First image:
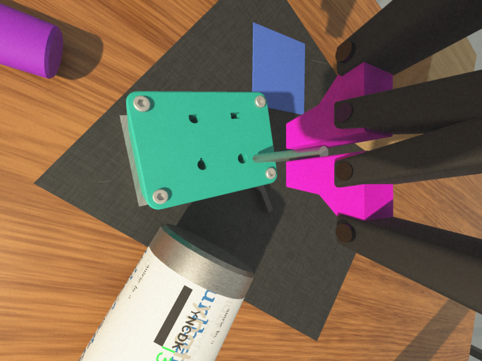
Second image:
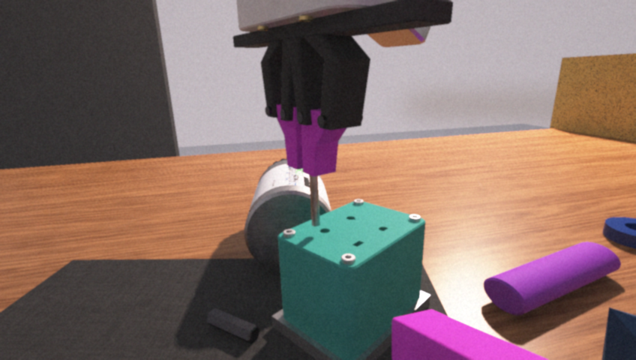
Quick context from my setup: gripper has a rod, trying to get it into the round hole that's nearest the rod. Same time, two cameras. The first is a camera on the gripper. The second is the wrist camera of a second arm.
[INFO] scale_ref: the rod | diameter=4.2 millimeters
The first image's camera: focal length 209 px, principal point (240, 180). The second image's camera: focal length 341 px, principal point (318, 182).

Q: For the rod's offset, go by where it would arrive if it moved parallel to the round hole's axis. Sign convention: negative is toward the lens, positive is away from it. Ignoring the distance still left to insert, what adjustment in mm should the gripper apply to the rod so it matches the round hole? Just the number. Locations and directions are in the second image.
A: 2.8
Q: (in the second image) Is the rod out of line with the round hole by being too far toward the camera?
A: Yes
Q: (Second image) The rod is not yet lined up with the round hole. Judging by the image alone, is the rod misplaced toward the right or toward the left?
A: Toward the left
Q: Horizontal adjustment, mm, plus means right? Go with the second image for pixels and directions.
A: 4.3 mm
